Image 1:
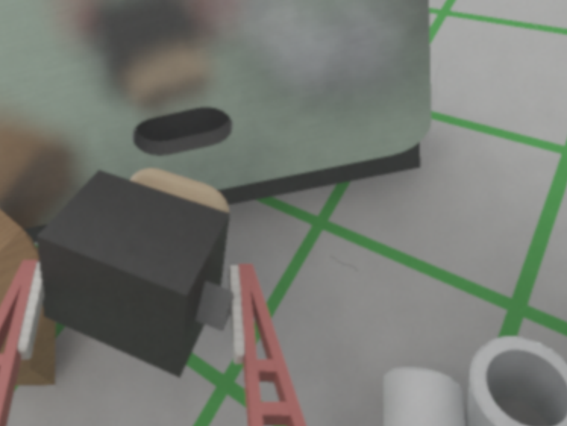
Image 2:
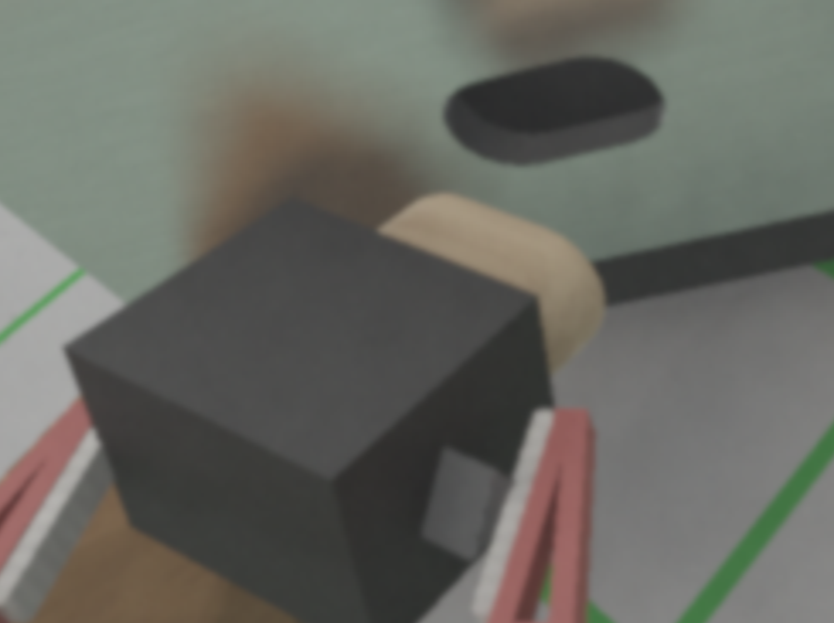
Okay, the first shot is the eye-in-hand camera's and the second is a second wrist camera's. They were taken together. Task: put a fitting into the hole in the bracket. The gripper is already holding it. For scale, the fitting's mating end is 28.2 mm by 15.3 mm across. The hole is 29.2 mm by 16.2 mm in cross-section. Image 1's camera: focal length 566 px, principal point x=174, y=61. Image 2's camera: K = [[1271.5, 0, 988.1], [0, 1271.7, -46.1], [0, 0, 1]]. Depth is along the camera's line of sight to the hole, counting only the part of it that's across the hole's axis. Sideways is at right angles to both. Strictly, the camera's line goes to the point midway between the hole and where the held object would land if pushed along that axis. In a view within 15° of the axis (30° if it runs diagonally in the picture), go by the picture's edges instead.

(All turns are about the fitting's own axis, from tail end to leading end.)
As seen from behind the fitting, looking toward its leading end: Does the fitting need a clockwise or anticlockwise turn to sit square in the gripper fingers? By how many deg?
anticlockwise, 3°
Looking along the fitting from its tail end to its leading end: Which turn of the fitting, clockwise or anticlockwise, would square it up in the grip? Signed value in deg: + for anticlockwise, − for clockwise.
3
